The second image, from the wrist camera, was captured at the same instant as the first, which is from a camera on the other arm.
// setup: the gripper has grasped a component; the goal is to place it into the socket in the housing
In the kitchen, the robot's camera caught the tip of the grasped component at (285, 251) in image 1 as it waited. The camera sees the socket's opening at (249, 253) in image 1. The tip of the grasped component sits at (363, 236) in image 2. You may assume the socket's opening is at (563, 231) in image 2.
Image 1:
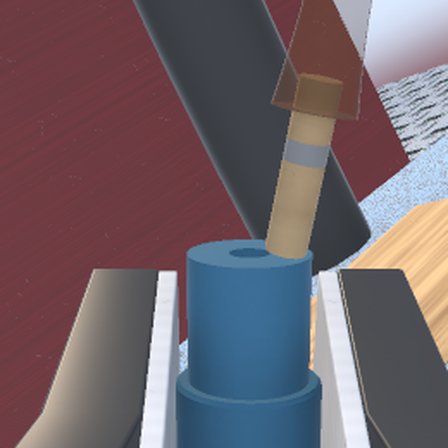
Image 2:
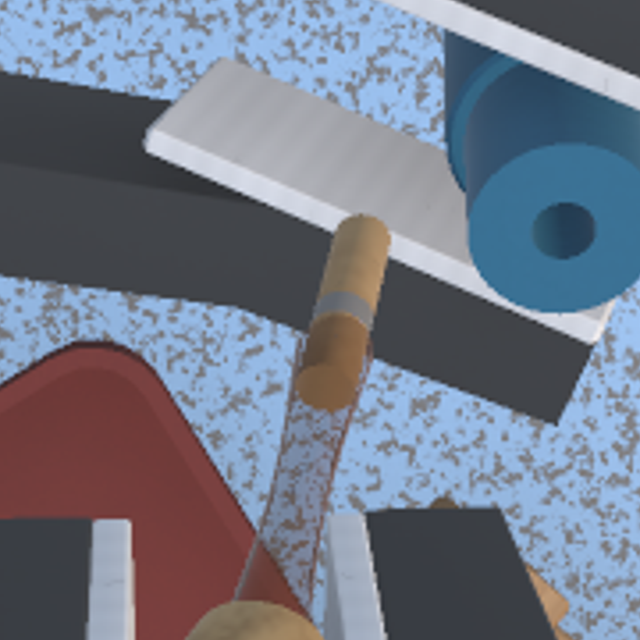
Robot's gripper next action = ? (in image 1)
Swing the component's rear end 10° left and 4° away from the camera, pivoting on its tip. Move the component 3.8 mm left and 14.3 mm away from the camera. Then slide it straight in.
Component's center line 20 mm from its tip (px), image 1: (328, 45)
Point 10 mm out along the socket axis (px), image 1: (250, 164)
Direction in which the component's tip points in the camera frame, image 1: [-0.17, 0.92, 0.35]
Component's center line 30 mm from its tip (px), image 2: (292, 523)
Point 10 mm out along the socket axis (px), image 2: (571, 300)
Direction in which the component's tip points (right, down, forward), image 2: [0.21, -0.72, 0.66]
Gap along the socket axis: 3.5 mm
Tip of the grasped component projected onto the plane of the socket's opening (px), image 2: (364, 213)
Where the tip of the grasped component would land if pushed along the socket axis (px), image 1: (284, 286)
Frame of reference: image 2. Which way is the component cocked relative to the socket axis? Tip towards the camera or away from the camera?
Towards
